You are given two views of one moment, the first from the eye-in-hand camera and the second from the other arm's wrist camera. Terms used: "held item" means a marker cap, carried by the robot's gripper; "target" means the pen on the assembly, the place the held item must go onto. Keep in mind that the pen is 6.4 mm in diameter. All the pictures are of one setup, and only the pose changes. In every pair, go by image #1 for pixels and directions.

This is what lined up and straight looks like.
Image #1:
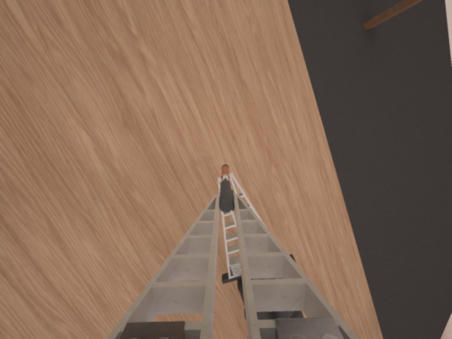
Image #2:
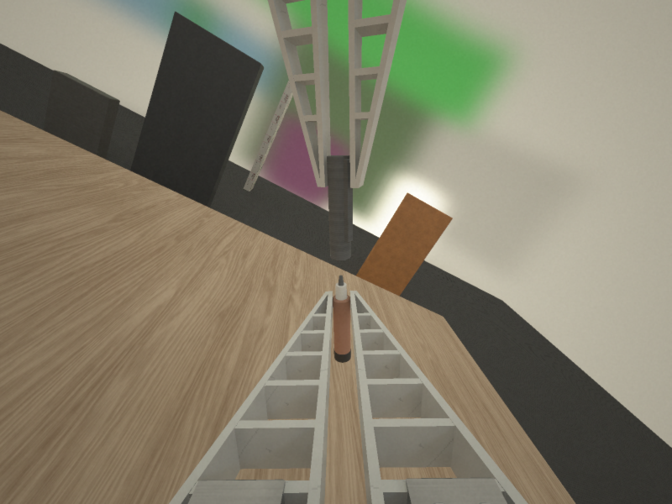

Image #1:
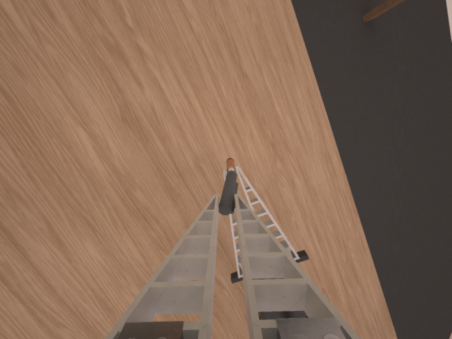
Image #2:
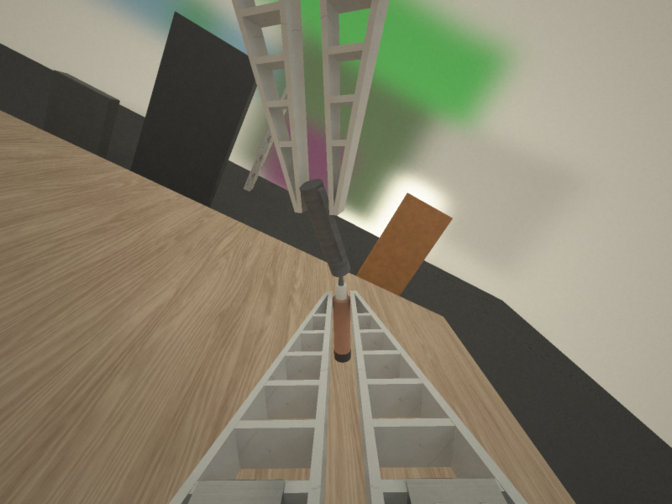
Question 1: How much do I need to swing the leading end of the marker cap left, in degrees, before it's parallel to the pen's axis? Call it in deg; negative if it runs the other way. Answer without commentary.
11
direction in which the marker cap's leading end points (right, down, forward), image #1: [0.14, -0.54, 0.83]
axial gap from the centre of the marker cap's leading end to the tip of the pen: 0.0031 m
